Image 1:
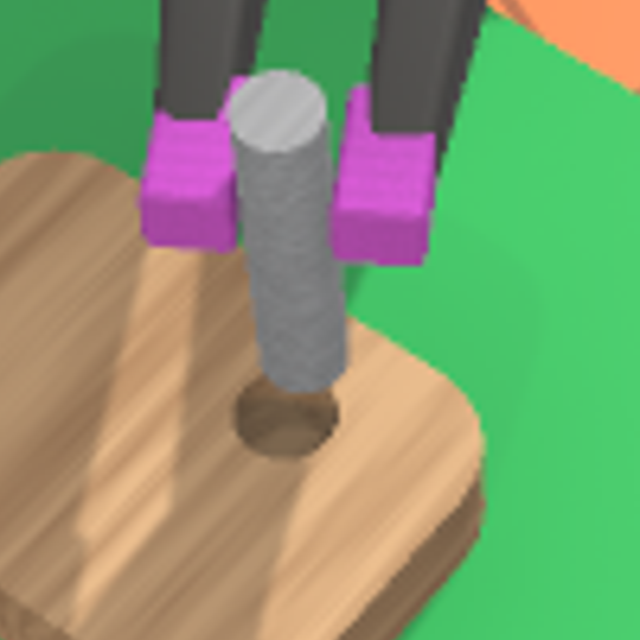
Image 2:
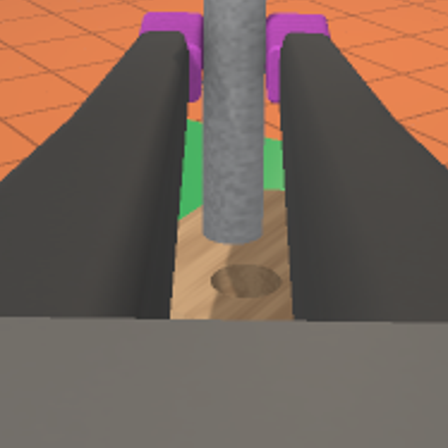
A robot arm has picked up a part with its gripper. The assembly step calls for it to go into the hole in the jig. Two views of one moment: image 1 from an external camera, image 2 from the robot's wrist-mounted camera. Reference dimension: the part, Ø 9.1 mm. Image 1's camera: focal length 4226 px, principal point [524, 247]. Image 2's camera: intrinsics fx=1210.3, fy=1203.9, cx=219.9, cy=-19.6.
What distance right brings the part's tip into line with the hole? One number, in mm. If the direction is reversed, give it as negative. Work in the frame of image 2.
+2.1
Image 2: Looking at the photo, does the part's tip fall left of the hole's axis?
yes
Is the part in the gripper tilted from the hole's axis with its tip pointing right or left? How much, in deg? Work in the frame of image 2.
0.0 deg
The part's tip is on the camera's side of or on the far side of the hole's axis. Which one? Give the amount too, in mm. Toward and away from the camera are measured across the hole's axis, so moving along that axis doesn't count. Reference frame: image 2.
camera's side, 1.8 mm
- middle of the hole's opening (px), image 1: [285, 414]
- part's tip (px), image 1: [304, 354]
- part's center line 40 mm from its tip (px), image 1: [280, 138]
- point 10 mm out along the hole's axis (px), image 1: [280, 362]
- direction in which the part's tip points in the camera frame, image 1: [0.01, 0.53, 0.85]
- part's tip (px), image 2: [232, 231]
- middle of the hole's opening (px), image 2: [245, 280]
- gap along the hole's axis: 9.0 mm
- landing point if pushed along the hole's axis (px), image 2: [231, 286]
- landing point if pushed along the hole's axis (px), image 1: [308, 402]
